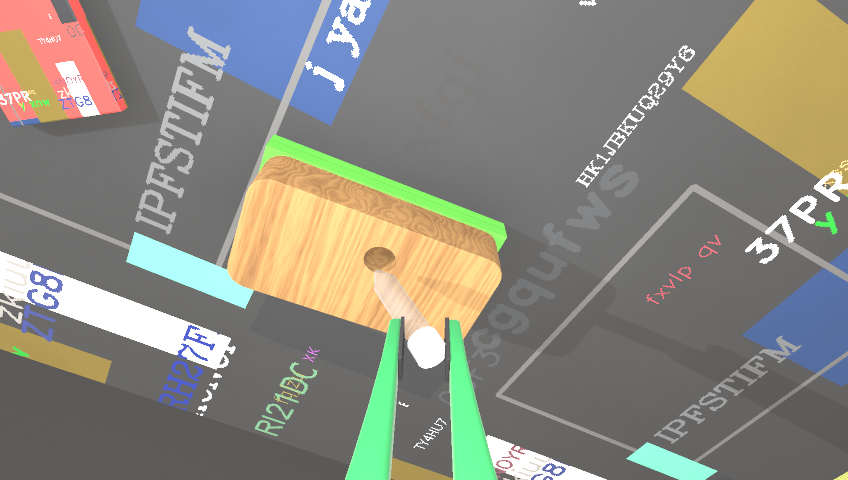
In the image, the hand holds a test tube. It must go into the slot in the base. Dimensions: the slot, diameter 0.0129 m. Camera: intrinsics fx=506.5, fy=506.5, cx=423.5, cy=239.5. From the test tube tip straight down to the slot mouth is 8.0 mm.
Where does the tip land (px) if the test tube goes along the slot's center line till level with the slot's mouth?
(378, 259)

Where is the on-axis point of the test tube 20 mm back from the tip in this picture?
(398, 303)

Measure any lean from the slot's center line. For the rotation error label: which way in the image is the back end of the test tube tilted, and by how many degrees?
Right, 27°

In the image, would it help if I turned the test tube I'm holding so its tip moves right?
Yes

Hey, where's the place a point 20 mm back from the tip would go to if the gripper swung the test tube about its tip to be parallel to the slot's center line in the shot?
(371, 305)

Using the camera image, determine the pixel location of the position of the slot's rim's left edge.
(363, 257)

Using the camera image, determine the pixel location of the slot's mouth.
(379, 260)

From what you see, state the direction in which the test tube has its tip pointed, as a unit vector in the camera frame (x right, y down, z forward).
[-0.45, -0.52, 0.73]

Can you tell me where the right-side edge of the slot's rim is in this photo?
(395, 262)
